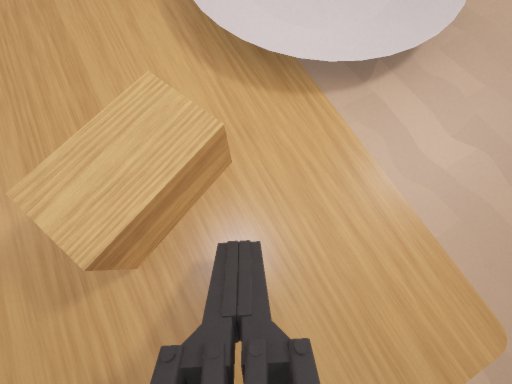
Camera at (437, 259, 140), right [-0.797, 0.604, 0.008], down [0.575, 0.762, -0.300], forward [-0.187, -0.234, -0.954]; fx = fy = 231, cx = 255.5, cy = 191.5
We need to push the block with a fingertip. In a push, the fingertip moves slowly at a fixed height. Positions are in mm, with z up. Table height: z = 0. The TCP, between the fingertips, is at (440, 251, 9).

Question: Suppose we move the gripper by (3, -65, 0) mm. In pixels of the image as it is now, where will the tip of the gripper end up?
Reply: (173, 170)

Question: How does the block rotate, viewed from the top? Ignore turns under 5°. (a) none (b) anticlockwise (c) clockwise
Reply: b
